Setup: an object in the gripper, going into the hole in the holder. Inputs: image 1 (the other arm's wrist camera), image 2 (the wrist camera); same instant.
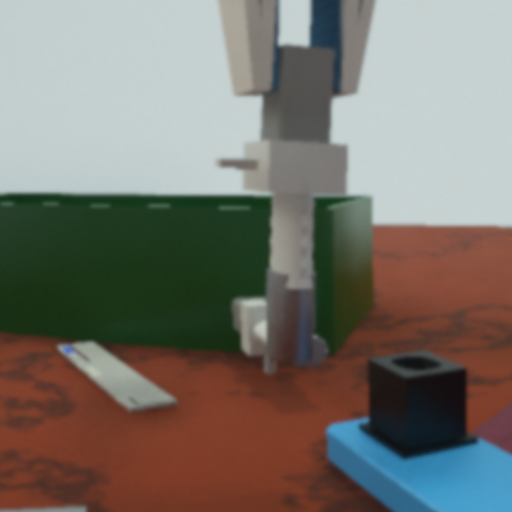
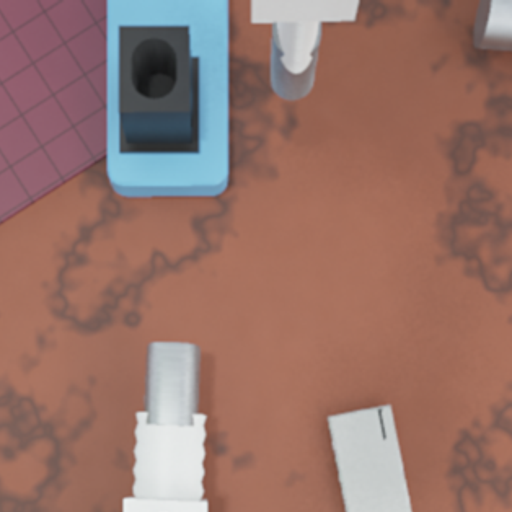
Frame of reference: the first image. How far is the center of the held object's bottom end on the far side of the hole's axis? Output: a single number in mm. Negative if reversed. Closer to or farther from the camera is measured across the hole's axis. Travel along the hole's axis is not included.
-10.3

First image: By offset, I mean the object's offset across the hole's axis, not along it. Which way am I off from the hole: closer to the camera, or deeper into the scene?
Closer to the camera.

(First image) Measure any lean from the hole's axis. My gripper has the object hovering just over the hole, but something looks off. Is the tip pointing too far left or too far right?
Too far left.

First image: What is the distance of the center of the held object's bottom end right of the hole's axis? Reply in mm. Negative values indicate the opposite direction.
-30.7

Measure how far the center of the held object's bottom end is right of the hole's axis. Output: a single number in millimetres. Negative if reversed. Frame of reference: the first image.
-30.7

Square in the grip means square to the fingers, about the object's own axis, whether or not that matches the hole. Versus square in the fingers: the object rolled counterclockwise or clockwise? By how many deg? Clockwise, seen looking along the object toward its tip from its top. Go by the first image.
0.0°

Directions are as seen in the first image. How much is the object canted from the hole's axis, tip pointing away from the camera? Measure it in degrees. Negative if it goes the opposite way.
-1.0
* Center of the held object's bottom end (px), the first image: (289, 355)
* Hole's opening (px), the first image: (416, 363)
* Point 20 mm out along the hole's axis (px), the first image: (415, 285)
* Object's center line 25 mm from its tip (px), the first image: (291, 250)
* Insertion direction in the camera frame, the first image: [0.00, 1.00, 0.00]
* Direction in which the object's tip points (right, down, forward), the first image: [-0.03, 1.00, -0.03]
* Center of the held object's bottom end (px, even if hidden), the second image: (292, 72)
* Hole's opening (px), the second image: (154, 68)
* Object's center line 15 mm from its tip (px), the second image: (295, 37)
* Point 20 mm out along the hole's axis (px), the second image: (147, 21)
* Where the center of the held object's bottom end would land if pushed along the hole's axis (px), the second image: (290, 82)
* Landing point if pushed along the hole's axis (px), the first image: (290, 375)

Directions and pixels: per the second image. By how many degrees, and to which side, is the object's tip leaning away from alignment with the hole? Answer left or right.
2.5 degrees, right

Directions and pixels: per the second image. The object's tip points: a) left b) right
b
